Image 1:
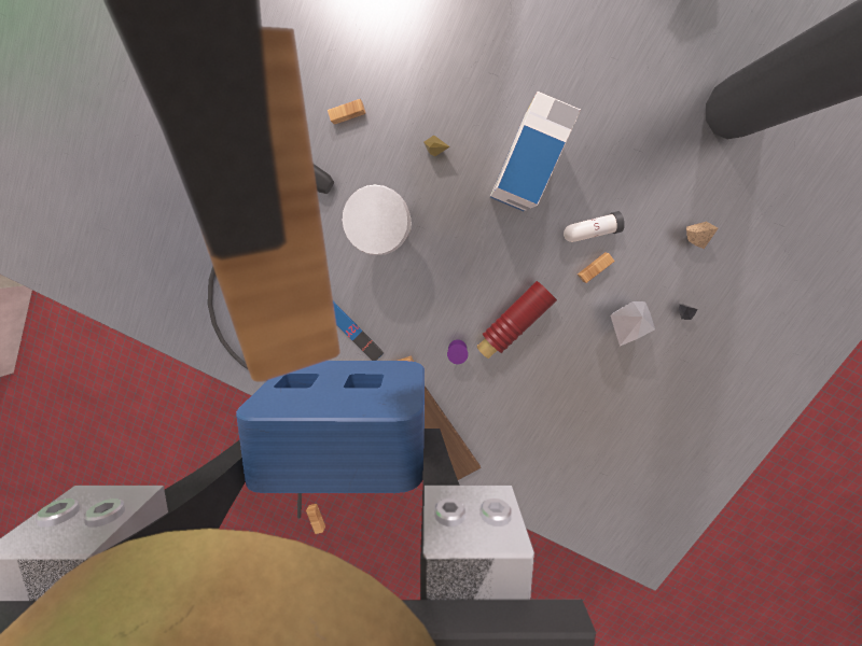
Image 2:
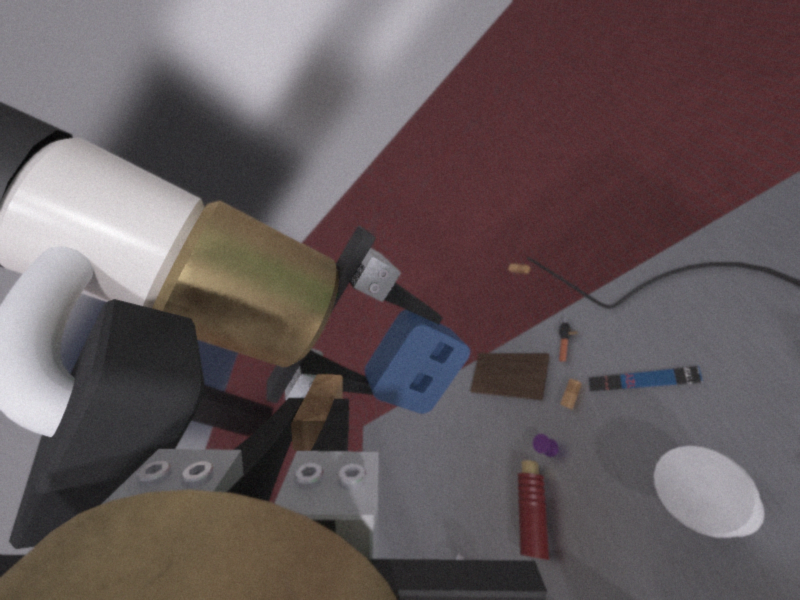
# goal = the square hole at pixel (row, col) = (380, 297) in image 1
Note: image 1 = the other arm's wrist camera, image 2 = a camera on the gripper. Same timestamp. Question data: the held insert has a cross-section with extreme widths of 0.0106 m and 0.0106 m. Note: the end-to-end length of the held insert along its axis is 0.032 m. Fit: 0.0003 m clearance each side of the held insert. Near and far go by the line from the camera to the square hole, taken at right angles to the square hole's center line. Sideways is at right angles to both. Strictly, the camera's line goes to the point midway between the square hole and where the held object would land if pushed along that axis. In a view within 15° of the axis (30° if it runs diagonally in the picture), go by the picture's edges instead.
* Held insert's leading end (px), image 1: x=289, y=344
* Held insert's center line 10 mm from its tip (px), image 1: x=272, y=276
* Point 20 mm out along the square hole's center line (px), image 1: x=291, y=318
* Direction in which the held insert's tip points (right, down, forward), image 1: [-0.03, 0.81, 0.58]
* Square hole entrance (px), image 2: x=441, y=352
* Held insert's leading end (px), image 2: x=329, y=387
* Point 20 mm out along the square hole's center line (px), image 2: x=458, y=373
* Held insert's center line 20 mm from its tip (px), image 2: x=318, y=414
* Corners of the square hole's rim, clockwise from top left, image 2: x=439, y=341, x=454, y=348, x=443, y=364, x=428, y=357
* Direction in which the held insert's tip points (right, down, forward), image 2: [-0.01, -0.23, 0.97]
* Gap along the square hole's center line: 32.1 mm
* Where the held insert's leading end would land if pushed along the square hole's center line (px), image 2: x=319, y=347
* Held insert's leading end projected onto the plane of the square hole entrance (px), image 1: x=308, y=547
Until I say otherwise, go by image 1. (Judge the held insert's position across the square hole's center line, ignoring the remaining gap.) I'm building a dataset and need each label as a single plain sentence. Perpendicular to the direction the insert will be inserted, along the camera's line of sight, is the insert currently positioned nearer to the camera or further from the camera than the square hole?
It is positioned nearer to the camera.
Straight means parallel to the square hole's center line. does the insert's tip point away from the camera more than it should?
yes
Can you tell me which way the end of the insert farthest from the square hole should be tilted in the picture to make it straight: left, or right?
Right
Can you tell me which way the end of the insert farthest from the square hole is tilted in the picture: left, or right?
Left
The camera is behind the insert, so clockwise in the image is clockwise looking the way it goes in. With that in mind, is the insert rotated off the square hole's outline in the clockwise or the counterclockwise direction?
It's rotated off in the counterclockwise direction.
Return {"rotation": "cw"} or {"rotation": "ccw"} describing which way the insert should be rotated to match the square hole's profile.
{"rotation": "cw"}
